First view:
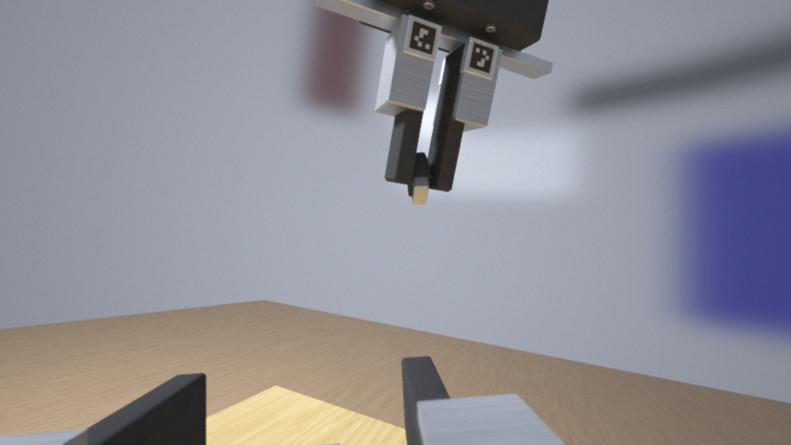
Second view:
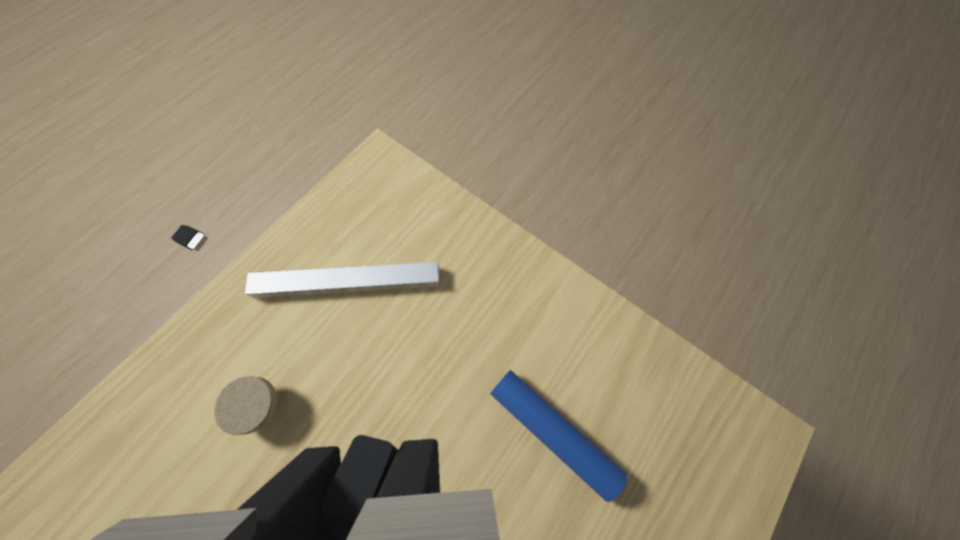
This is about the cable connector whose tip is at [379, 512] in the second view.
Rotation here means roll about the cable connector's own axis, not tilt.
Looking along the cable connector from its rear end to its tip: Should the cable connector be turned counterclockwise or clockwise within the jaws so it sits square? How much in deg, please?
18 deg counterclockwise
